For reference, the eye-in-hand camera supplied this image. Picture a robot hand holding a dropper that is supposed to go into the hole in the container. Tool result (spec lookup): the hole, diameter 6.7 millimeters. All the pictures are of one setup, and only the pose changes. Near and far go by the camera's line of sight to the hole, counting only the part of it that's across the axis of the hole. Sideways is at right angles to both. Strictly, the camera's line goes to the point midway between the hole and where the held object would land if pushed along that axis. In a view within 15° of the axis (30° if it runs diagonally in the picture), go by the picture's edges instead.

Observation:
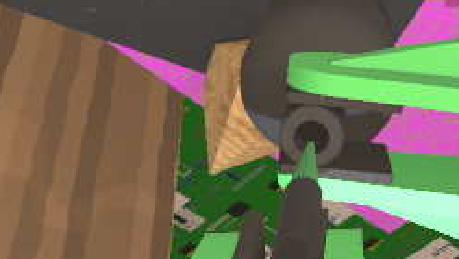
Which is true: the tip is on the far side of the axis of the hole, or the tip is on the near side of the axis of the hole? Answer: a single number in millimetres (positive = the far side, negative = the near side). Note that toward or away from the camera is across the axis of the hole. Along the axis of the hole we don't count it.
+1
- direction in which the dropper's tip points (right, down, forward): [-0.03, -0.31, 0.95]
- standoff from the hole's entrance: 2 mm

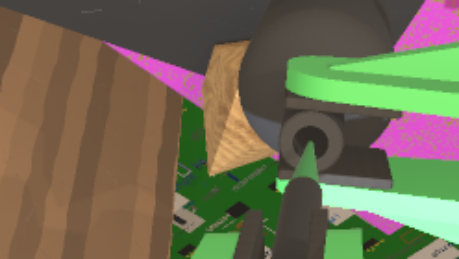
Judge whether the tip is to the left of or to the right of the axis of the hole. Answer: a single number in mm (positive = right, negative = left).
0
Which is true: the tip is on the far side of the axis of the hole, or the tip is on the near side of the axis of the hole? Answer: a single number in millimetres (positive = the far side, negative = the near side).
0
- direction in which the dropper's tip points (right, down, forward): [-0.03, -0.31, 0.95]
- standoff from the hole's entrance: 0 mm

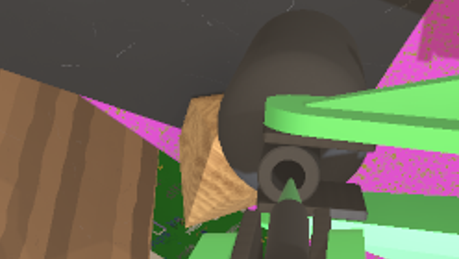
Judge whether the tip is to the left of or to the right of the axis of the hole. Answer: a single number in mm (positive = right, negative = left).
+1
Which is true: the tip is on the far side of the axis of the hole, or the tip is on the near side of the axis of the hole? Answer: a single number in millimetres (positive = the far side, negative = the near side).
-1
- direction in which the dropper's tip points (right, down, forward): [-0.09, -0.19, 0.98]
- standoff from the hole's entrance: 7 mm

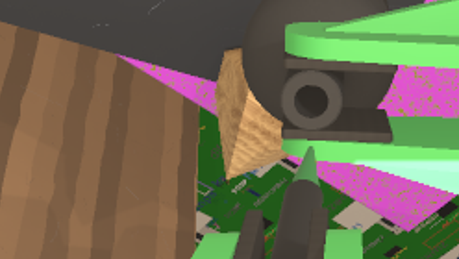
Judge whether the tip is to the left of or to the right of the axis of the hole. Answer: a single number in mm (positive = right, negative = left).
+1
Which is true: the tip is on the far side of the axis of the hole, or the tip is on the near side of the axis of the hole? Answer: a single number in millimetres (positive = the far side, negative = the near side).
+6
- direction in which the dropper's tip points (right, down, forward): [-0.03, -0.30, 0.95]
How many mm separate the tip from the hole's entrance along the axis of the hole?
Unclear from nearly end-on: about 0 to 18 mm. A look from the side would help.

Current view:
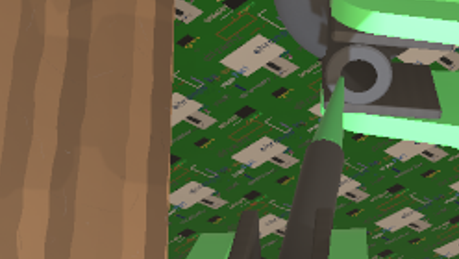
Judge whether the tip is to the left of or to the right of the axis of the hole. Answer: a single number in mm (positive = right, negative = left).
-3
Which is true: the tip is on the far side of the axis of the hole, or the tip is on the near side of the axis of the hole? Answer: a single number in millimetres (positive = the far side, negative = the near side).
0
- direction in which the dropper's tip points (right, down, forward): [0.06, -0.52, 0.85]
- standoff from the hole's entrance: 0 mm

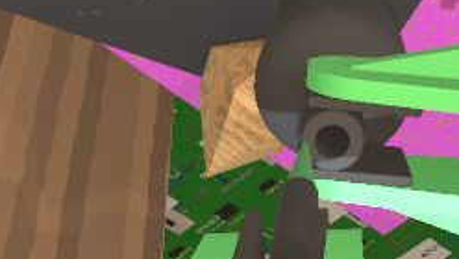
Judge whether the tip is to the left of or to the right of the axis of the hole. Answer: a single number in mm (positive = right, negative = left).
-5
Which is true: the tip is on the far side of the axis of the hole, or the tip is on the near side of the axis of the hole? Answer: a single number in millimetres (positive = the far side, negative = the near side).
0
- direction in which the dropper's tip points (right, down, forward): [-0.05, -0.31, 0.95]
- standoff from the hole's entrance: 3 mm

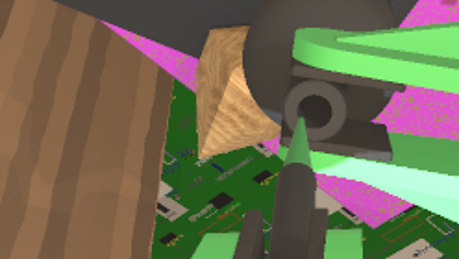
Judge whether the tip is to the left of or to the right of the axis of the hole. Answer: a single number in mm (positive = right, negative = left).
-2
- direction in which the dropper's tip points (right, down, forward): [-0.05, -0.39, 0.92]
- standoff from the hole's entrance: 5 mm

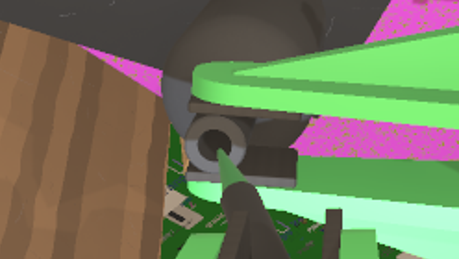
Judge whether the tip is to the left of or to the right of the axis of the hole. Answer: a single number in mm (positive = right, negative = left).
+1
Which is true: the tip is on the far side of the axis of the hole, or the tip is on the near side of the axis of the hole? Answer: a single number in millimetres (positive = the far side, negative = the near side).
-3
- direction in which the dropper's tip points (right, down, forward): [-0.28, -0.29, 0.92]
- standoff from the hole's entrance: 11 mm
